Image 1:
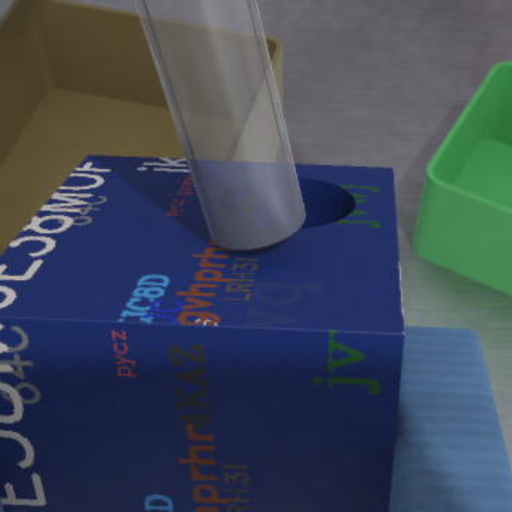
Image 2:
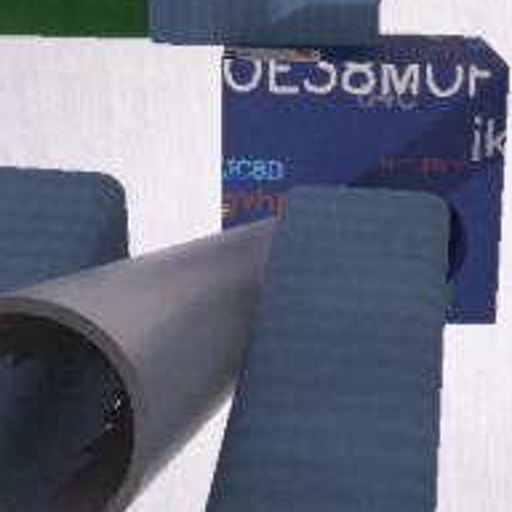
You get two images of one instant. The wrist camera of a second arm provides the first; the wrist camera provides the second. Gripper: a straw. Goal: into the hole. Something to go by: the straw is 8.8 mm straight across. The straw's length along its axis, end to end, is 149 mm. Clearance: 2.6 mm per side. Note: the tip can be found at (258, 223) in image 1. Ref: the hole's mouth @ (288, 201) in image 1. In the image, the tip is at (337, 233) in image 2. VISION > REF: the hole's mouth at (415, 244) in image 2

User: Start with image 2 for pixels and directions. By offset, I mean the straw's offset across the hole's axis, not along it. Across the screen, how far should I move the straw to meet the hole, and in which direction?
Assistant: 10 mm to the right
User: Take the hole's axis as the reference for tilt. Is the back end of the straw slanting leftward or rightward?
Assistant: It slants leftward.
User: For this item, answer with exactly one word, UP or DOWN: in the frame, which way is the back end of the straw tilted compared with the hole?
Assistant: UP
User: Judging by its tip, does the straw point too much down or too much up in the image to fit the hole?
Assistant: down
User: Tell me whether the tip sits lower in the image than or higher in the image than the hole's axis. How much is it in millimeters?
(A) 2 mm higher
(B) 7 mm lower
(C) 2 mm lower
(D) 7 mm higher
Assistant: A
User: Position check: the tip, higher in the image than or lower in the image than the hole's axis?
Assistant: higher
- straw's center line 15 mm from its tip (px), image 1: (211, 56)
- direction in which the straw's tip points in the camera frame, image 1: [0.17, 0.75, 0.64]
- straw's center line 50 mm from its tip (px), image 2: (301, 255)
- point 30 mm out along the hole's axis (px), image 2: (437, 312)
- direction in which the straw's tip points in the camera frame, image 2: [-0.01, -0.08, 1.00]
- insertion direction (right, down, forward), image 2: [-0.10, -0.29, 0.95]
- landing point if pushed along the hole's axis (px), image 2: (337, 229)
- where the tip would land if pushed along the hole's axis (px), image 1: (258, 243)
